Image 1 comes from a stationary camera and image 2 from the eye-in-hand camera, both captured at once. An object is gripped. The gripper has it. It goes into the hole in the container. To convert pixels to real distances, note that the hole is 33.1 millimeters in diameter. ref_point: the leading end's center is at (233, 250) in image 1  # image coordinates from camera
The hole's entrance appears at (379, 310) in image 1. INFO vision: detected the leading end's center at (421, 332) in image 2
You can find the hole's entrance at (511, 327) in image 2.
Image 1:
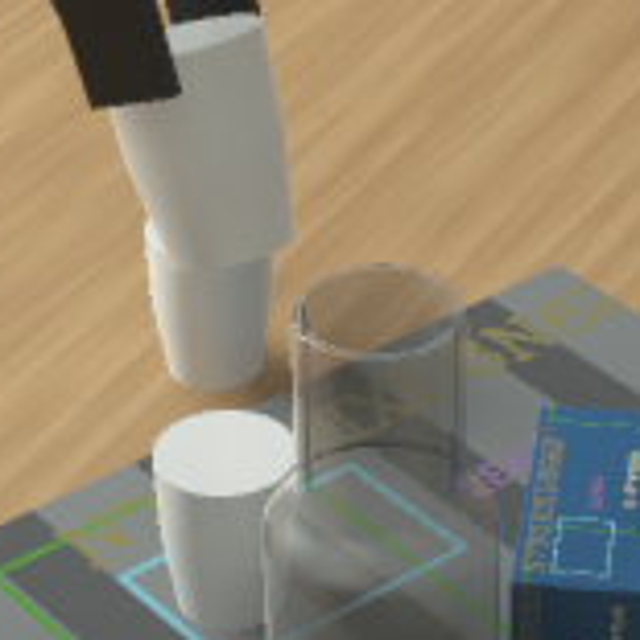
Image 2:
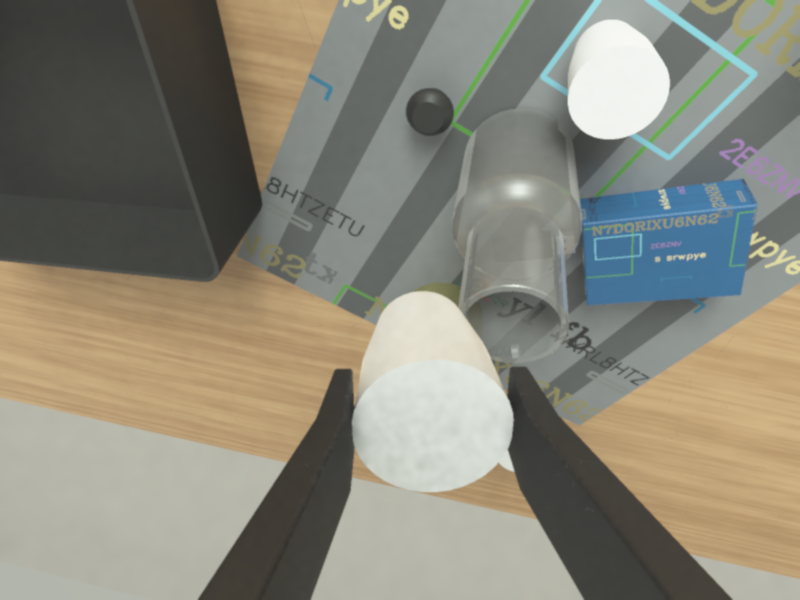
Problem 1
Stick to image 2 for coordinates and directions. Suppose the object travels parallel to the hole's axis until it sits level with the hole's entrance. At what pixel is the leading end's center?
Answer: (433, 273)
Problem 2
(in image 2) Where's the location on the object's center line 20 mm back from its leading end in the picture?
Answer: (425, 368)
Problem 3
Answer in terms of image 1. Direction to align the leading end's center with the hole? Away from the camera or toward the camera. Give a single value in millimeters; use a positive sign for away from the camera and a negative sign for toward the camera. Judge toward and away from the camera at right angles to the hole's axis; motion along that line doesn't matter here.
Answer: 17
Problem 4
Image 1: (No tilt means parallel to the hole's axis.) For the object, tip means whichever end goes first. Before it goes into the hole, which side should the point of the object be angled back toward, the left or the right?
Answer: It should be angled back toward the left.
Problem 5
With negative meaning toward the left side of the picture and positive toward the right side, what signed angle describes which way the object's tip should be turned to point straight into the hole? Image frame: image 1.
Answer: -12.4°
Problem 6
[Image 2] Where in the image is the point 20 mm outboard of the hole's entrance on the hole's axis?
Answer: (509, 372)
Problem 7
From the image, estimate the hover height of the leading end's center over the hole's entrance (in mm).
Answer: 27 mm
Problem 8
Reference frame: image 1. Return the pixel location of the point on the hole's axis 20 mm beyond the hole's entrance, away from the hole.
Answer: (378, 231)
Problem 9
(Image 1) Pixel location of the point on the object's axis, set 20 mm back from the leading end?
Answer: (209, 157)
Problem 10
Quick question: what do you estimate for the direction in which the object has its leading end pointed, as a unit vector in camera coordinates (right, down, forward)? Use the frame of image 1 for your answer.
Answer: [0.22, 0.94, 0.26]
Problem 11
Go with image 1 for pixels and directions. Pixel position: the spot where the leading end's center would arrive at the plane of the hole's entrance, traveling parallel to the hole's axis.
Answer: (238, 357)
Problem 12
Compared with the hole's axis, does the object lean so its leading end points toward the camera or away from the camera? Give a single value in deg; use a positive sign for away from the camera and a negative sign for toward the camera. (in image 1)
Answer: -18.2
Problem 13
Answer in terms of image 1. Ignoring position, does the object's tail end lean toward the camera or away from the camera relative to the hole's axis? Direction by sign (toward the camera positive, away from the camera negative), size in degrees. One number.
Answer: -18.2
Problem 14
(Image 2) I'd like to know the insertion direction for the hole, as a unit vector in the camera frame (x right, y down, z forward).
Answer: [0.18, -0.67, 0.72]
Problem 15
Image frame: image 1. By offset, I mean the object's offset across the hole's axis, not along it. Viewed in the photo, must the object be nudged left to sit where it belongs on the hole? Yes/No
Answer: No
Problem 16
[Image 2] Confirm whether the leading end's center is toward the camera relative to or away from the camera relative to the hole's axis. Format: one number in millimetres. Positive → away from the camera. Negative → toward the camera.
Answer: -20
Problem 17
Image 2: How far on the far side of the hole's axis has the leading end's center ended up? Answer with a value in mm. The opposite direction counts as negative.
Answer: -20
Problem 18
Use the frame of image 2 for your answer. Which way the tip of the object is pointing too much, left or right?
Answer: It points too much to the left.
